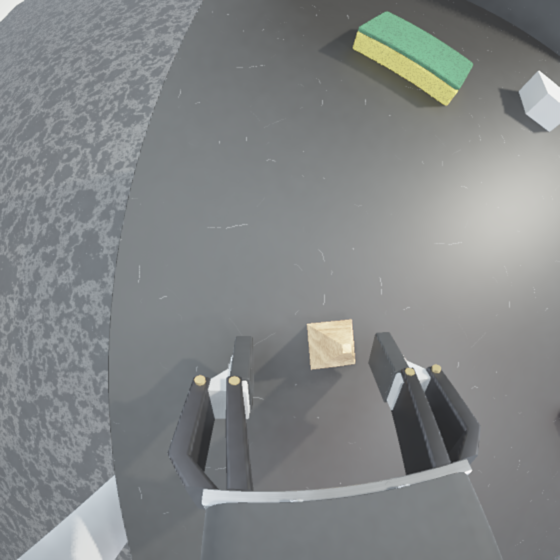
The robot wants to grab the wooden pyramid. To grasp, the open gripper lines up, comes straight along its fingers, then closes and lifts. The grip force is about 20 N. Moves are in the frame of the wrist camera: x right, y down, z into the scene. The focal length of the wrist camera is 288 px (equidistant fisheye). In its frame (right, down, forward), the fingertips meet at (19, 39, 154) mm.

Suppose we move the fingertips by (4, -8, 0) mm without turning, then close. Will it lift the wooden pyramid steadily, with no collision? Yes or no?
Yes

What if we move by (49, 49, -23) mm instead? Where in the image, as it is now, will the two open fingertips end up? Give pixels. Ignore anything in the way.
(346, 449) and (451, 430)

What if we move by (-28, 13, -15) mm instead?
(197, 382) and (326, 381)
